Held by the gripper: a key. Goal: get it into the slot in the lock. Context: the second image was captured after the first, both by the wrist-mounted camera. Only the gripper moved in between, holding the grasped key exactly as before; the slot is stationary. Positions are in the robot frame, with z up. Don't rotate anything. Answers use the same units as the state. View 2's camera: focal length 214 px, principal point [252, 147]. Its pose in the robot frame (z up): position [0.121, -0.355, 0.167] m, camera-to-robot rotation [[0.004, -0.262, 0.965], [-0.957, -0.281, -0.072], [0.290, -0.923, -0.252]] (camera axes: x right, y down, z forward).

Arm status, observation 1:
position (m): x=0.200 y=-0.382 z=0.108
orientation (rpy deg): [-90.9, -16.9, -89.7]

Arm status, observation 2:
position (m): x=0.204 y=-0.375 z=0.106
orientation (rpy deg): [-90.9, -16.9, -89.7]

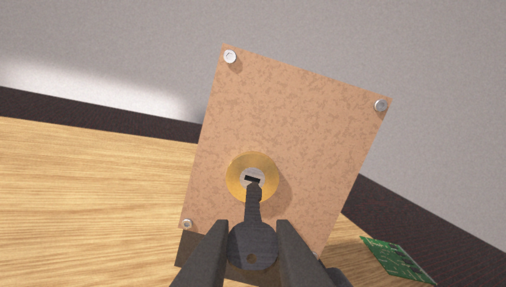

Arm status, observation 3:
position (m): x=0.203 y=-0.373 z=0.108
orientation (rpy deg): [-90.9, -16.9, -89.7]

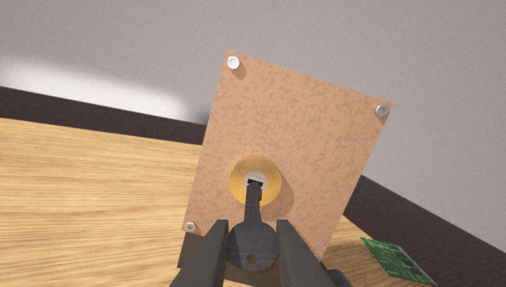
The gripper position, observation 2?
x=0.204 y=-0.375 z=0.106
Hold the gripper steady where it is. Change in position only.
x=0.000 y=0.000 z=0.000
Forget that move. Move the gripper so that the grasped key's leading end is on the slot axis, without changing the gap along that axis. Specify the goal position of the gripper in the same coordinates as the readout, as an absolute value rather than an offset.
x=0.203 y=-0.374 z=0.105
